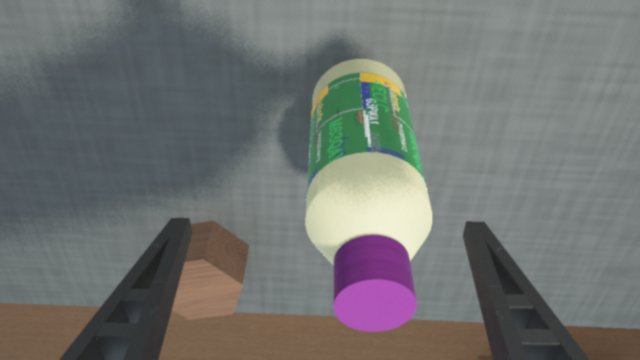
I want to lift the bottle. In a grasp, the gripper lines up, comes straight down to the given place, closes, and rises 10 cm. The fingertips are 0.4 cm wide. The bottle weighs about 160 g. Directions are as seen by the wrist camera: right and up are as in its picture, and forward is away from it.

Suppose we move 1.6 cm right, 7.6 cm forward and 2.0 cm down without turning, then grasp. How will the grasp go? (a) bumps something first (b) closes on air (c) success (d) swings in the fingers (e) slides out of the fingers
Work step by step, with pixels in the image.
Open fingertips: (283, 261) and (449, 263)
Their height above the table: 11.5 cm
Way in: clear.
The fingers overlap it by 2.1 cm from their tips.
Width at the pads: 2.7 cm
Once gripped, the pads press on it head-on.
Weight: about 160 g
Center of mass: (364, 166), 0.1 cm horizontally from the middle of where it's gripped
The pads can hold that.
Answer: c

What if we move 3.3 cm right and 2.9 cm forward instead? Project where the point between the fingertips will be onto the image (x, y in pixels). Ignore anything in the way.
(442, 217)

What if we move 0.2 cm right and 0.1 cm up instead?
(335, 224)

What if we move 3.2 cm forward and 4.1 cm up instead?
(325, 73)

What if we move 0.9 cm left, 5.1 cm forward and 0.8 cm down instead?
(297, 235)

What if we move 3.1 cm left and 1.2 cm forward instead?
(198, 221)

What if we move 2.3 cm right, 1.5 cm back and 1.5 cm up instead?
(446, 158)

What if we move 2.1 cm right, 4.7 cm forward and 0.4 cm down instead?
(392, 225)
